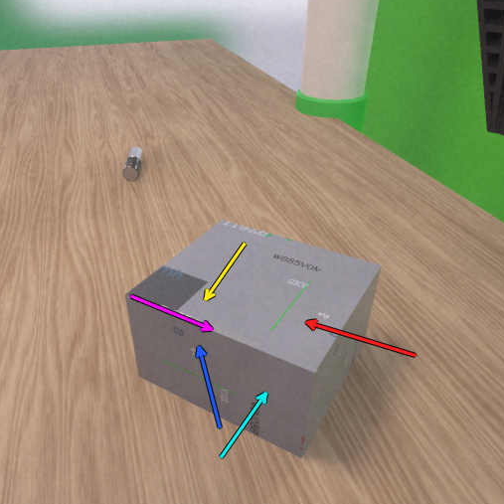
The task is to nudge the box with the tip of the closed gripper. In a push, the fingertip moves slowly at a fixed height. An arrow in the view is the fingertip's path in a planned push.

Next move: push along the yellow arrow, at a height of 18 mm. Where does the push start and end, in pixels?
From (244, 244) to (205, 298)

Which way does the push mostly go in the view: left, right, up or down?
down

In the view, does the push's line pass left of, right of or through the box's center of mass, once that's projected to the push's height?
Left of it

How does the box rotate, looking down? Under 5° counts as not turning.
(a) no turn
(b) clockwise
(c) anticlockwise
c
